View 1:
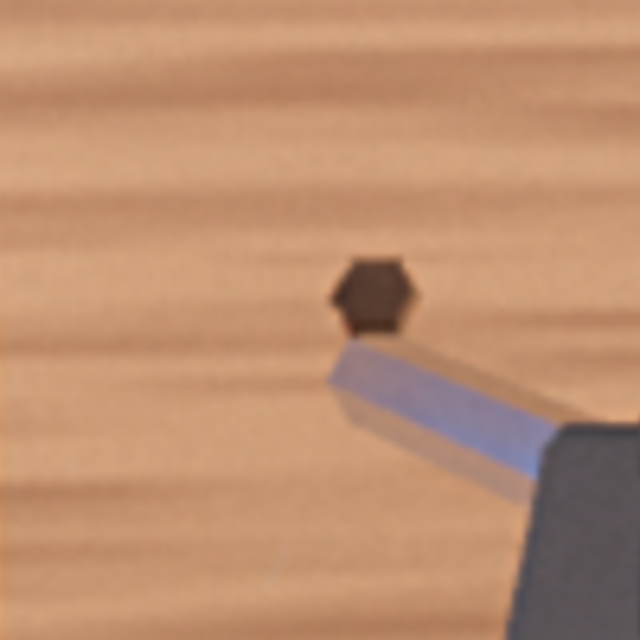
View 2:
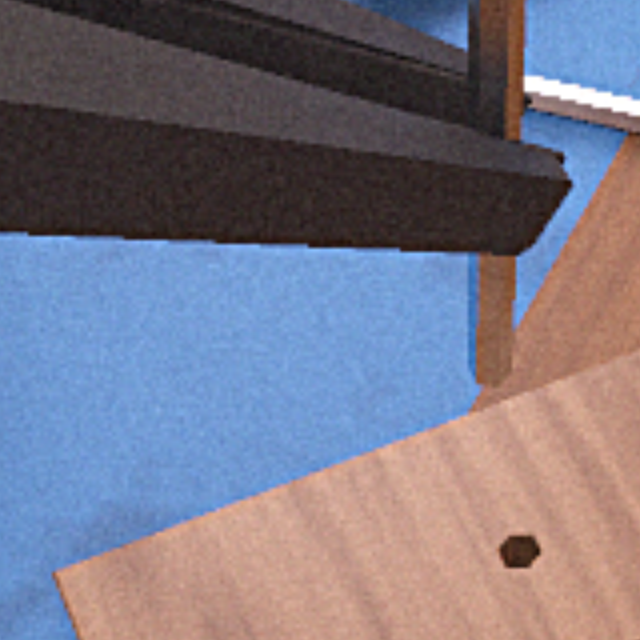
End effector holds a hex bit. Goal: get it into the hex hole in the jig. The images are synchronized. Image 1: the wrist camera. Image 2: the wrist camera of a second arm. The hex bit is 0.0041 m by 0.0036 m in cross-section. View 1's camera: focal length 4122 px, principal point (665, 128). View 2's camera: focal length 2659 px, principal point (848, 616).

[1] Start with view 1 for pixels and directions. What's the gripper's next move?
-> Swing the hex bit's back end 15 degrees to the left, pivoting on its tip. Shift the hex bit 1.5 mm to the right and 0.6 mm toward the bottom of the picture. Then guide it straight in.
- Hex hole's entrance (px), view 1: (376, 298)
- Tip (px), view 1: (371, 378)
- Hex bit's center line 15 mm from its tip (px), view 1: (488, 430)
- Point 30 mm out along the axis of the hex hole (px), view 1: (408, 399)
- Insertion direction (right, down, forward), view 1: [-0.11, -0.10, 0.99]
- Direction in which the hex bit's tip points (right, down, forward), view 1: [-0.37, -0.08, 0.93]
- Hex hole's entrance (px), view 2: (519, 550)
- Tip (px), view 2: (490, 370)
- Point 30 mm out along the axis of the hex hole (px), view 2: (488, 373)
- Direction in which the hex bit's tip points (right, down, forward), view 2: [-0.13, 0.32, 0.94]
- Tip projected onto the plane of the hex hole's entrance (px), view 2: (519, 538)
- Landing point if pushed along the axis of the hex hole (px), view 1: (346, 286)
